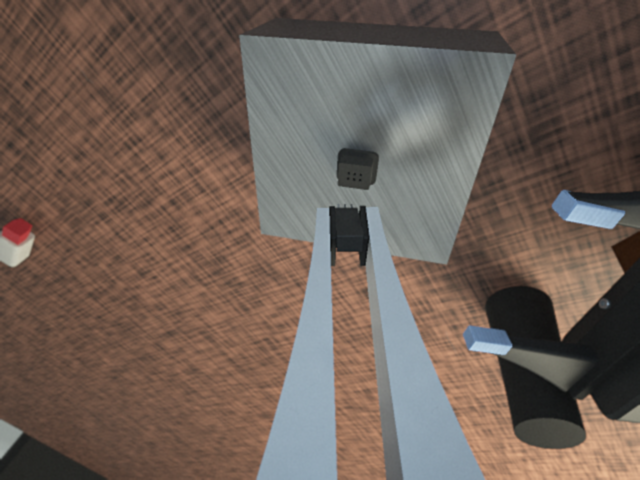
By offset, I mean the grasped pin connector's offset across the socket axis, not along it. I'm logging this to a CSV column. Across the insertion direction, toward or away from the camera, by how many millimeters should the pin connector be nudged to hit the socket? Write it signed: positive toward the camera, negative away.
5.0
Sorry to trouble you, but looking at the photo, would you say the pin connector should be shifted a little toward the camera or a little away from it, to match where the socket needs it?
toward
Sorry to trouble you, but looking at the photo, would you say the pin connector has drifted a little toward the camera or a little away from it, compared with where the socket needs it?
away
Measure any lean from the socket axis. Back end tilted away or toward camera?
toward
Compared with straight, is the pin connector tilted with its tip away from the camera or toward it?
It's tilted with its tip away from the camera.
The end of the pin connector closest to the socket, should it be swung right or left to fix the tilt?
It should be swung right.
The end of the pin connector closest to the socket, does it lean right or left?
It leans left.
